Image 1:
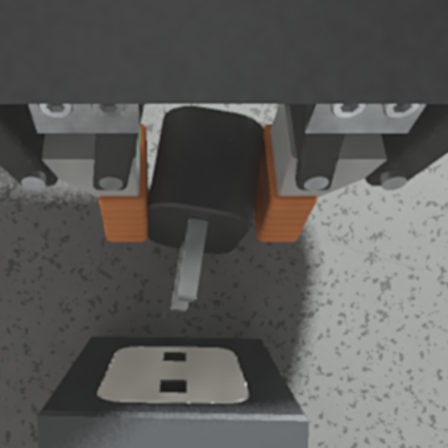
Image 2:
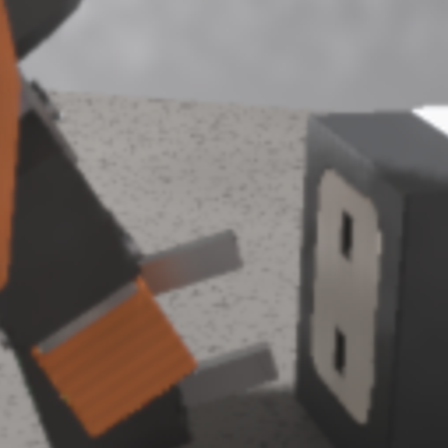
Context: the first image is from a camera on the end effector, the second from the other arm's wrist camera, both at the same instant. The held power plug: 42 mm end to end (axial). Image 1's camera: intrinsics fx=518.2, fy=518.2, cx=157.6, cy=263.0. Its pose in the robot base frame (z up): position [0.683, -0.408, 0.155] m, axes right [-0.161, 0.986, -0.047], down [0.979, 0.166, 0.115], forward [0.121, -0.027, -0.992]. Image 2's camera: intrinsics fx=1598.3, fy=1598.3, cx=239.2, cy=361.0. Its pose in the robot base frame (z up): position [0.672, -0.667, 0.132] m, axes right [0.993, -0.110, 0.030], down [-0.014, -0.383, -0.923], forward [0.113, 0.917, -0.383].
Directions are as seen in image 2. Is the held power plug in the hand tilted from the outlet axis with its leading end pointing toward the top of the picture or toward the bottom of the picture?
up
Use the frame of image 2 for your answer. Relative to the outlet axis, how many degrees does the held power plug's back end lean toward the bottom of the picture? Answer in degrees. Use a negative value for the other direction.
+14
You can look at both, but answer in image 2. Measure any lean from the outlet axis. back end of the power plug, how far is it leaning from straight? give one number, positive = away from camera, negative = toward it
+15°
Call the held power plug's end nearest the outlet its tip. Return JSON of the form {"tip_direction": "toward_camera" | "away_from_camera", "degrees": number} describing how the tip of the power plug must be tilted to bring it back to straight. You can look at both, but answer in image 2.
{"tip_direction": "away_from_camera", "degrees": 15}
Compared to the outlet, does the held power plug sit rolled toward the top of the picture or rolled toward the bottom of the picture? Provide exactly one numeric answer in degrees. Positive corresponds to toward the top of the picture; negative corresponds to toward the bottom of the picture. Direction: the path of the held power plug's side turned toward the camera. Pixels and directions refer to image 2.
+3
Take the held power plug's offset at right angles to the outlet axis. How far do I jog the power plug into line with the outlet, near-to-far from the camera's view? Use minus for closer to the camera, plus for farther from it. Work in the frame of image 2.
-2.1 mm
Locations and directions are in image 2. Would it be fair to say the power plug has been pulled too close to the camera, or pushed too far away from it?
pushed
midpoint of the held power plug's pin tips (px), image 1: [181, 305]
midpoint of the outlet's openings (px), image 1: [174, 370]
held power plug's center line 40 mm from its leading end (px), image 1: [206, 150]
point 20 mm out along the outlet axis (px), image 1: [174, 287]
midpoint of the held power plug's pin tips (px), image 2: [256, 304]
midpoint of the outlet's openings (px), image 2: [343, 295]
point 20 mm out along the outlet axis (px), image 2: [234, 302]
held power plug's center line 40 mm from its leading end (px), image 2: [41, 372]
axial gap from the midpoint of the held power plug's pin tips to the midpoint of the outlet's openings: 15.4 mm
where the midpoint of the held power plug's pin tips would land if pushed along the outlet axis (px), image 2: [339, 298]
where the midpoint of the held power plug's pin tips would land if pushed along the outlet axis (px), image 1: [181, 368]
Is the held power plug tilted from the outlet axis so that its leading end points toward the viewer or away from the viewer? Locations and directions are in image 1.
toward
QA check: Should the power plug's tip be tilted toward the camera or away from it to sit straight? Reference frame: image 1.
The tip should be tilted 18° away from the camera.
